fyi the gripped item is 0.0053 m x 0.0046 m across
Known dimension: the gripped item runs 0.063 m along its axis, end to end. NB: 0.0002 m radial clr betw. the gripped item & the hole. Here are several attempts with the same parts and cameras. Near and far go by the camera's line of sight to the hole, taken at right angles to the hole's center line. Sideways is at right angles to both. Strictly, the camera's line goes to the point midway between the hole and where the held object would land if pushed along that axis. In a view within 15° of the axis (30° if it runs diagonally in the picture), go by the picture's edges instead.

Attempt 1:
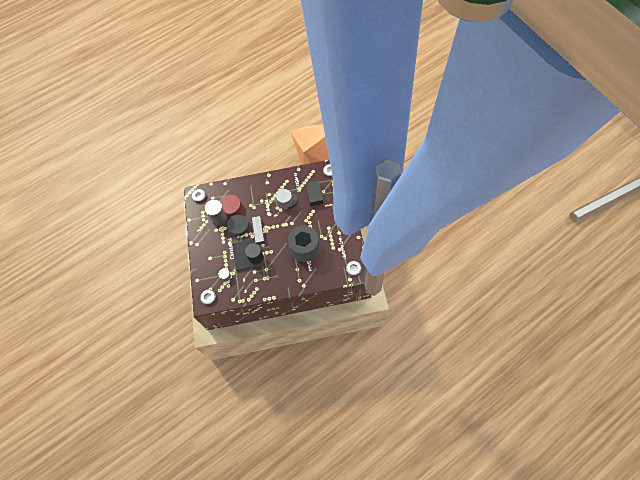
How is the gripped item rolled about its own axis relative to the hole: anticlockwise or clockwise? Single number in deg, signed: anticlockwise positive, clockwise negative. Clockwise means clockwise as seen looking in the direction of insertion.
-3

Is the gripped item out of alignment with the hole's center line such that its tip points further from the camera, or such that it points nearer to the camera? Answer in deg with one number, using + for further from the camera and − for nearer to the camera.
-2

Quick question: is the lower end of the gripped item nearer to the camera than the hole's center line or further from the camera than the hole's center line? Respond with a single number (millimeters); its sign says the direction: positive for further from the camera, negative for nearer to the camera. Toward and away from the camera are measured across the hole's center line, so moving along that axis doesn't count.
-18

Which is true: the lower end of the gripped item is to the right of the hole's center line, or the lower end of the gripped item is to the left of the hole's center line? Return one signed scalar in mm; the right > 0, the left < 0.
21
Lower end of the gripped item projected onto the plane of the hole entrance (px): x=372, y=288
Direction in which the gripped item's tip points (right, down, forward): [0.07, 0.45, 0.89]
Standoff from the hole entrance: 0 mm

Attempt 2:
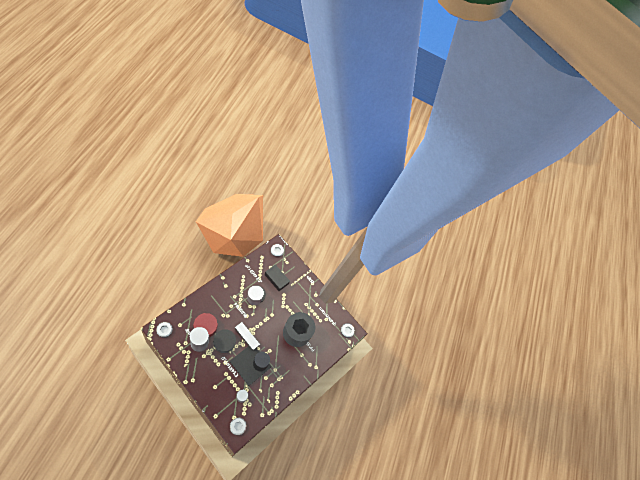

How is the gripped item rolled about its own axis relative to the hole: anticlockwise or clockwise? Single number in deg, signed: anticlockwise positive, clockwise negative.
2

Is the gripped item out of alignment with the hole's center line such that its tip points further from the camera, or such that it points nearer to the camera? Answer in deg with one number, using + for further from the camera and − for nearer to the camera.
-8

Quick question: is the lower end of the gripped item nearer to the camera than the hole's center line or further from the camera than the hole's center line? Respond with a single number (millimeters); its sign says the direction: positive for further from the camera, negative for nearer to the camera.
5

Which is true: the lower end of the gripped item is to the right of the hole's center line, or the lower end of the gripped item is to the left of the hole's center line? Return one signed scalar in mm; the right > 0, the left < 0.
2
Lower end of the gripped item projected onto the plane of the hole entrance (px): x=313, y=318
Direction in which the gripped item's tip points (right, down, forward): [-0.31, 0.53, 0.79]
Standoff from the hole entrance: 21 mm

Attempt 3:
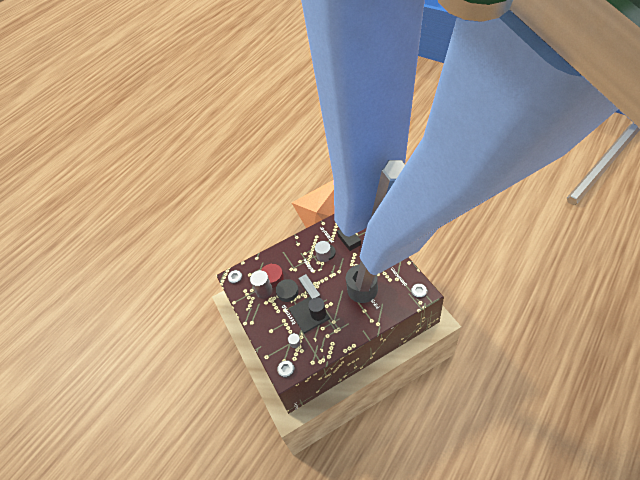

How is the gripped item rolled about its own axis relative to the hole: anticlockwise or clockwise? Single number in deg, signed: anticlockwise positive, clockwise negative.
0

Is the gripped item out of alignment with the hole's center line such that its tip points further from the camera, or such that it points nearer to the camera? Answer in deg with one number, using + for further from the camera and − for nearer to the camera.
12

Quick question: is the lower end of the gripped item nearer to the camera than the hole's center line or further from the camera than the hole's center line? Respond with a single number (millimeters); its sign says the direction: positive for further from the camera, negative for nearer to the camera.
-4

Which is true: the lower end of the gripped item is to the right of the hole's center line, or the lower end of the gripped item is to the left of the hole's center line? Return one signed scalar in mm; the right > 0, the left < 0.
1
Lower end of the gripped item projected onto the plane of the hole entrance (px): x=364, y=287
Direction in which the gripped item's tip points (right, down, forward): [0.00, 0.44, 0.90]
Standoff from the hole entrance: 1 mm

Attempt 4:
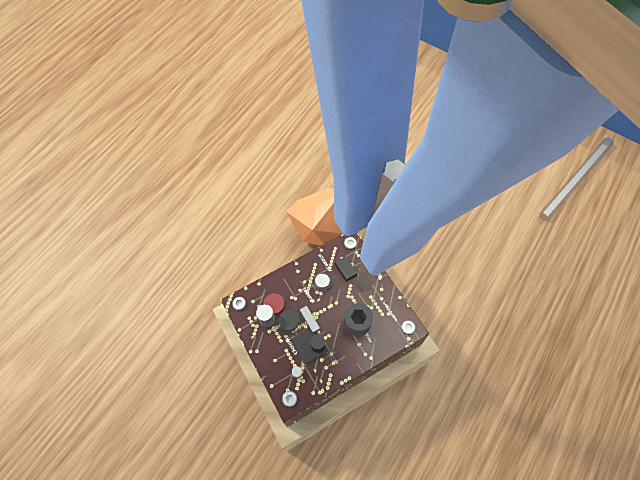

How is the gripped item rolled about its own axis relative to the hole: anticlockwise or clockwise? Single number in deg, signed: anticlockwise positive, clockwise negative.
17

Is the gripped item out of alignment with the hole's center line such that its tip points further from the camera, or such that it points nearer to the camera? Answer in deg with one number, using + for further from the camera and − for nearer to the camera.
0

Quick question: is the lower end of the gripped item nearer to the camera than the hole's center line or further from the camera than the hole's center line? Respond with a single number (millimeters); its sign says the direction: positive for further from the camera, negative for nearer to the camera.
3
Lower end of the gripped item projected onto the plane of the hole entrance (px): x=359, y=308
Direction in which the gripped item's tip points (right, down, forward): [0.00, 0.44, 0.90]
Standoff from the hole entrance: 23 mm
